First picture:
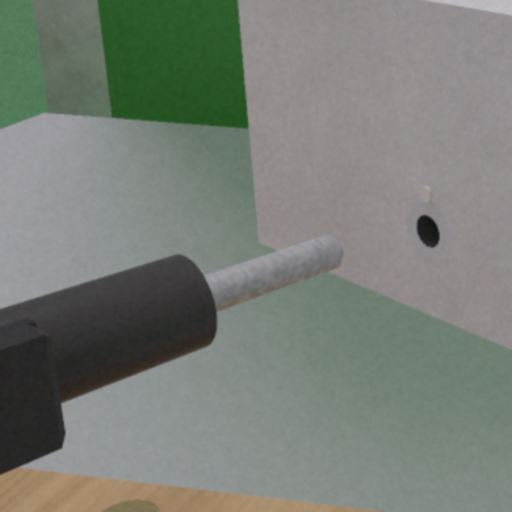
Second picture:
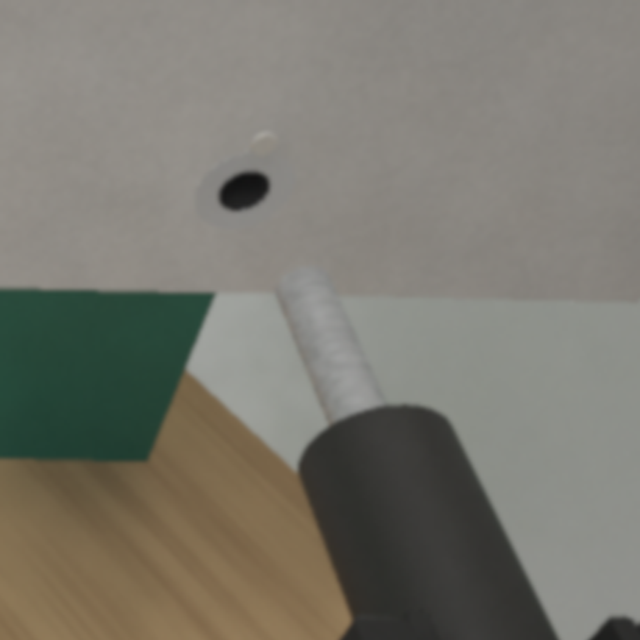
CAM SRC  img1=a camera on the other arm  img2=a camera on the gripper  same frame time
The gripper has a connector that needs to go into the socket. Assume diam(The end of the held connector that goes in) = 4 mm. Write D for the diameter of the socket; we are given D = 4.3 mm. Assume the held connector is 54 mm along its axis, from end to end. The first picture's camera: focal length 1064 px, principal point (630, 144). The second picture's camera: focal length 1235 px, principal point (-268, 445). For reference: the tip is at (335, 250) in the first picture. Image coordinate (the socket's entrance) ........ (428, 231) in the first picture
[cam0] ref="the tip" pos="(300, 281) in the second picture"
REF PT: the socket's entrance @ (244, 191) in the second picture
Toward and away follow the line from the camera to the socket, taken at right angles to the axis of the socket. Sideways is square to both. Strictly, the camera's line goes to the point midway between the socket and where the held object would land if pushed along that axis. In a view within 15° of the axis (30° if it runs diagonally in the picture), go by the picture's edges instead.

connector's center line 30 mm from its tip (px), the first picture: (69, 343)
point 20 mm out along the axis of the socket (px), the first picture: (292, 282)
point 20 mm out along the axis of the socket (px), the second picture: (311, 352)
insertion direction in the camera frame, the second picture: [0.02, -0.75, 0.66]
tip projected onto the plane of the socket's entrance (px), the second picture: (253, 172)
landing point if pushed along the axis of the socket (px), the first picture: (428, 216)
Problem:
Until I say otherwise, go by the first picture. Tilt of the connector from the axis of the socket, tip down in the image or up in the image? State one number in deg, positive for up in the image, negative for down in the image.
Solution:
-1
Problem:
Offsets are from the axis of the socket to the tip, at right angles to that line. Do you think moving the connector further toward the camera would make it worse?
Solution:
Yes
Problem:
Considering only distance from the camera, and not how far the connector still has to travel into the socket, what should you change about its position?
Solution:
Move it farther from the camera
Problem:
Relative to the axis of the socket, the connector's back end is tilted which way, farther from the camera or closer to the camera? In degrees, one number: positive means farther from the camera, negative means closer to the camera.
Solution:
0
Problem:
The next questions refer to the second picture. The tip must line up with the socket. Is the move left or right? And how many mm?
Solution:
left, 1.2 mm
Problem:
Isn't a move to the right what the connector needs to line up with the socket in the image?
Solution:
No
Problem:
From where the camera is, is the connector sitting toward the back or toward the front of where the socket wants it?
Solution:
front
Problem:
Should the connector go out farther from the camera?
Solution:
Yes
